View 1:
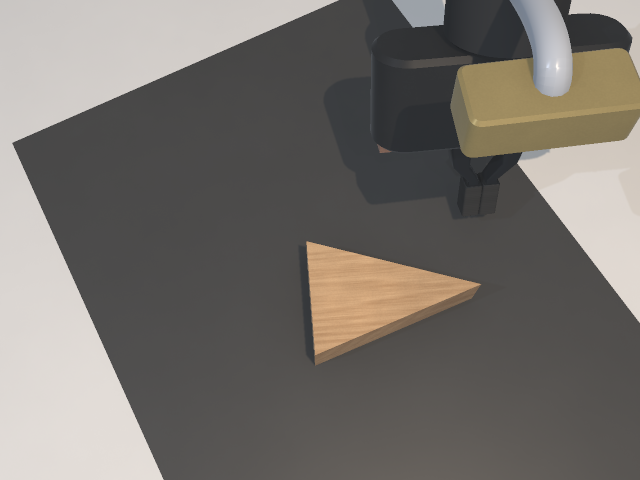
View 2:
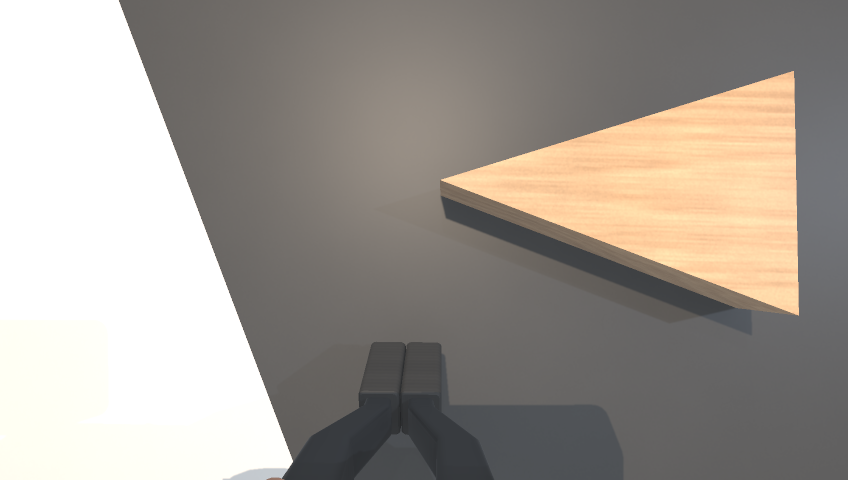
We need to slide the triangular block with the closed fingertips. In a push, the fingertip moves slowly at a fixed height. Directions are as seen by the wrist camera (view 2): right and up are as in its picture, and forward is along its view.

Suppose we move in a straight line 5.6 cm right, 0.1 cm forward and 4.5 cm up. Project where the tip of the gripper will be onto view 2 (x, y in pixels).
(597, 207)

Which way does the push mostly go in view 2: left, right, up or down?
right

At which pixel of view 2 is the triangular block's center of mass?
(653, 195)

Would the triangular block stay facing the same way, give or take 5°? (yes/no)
no

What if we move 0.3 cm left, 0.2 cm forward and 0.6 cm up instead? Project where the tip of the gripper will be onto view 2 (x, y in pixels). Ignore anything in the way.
(396, 338)

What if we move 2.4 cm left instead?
(325, 360)

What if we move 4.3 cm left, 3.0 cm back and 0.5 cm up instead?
(207, 374)
